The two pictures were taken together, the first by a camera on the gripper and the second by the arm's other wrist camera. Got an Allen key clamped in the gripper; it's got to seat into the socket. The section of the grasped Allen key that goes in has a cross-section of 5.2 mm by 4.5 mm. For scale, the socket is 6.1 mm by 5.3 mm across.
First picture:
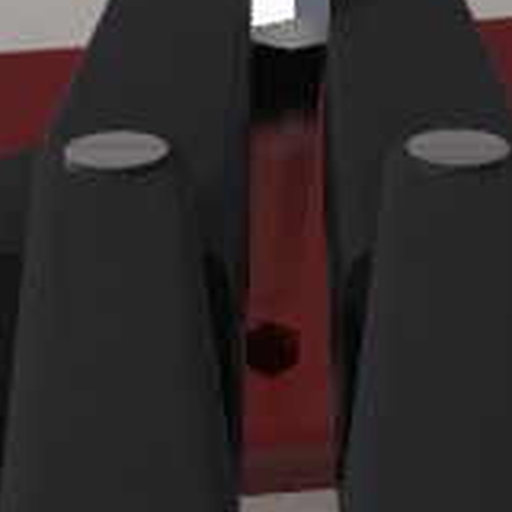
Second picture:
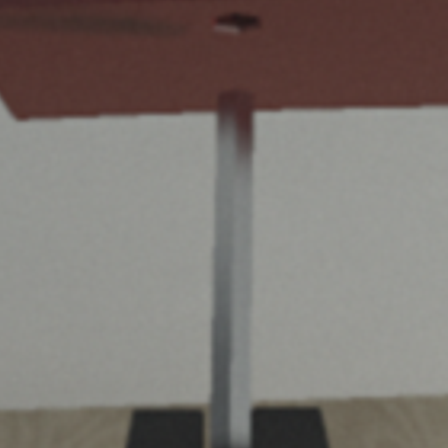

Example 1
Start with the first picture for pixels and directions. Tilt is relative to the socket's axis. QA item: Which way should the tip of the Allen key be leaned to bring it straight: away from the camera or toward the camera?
The tip should be leaned 16° toward the camera.
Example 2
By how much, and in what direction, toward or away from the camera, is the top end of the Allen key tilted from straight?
16° toward the camera
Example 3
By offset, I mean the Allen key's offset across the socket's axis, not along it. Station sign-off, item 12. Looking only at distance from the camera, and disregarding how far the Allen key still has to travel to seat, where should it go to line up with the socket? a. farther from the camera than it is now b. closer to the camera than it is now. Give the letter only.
b
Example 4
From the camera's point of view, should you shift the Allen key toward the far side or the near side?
The near side
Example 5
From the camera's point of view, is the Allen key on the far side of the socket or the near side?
The far side
